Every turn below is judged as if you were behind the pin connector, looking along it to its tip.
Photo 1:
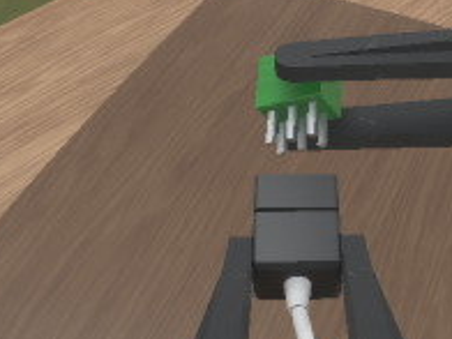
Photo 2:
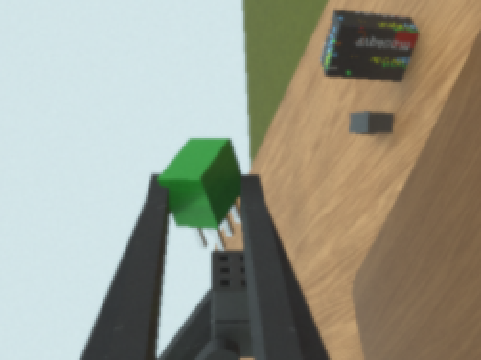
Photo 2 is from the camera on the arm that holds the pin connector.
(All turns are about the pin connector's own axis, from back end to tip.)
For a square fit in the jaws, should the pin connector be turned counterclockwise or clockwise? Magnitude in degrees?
Counterclockwise, 26°
